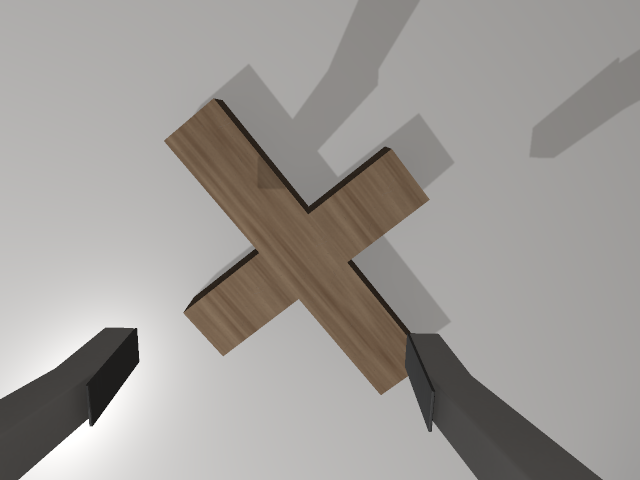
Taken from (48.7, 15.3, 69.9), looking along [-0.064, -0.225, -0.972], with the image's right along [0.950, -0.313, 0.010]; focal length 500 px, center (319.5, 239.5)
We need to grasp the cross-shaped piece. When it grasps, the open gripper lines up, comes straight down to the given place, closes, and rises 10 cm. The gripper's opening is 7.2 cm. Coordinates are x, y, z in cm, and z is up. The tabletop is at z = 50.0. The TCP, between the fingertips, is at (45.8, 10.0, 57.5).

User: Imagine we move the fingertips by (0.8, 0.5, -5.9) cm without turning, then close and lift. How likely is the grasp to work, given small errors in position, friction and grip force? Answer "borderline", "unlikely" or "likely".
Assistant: borderline

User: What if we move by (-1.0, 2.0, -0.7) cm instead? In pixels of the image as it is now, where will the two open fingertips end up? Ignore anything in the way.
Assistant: (84, 279) and (347, 284)

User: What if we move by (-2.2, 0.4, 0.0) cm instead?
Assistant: (58, 356) and (325, 361)

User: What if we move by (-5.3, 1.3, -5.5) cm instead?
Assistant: (43, 293) and (235, 297)

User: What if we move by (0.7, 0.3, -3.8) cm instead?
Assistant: (193, 282) and (404, 286)

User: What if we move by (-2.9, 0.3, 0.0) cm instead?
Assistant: (34, 365) and (300, 370)

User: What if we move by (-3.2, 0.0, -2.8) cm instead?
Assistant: (75, 337) and (296, 341)

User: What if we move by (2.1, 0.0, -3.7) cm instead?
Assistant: (232, 279) and (444, 283)

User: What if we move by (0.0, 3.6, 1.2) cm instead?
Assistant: (59, 230) and (372, 237)
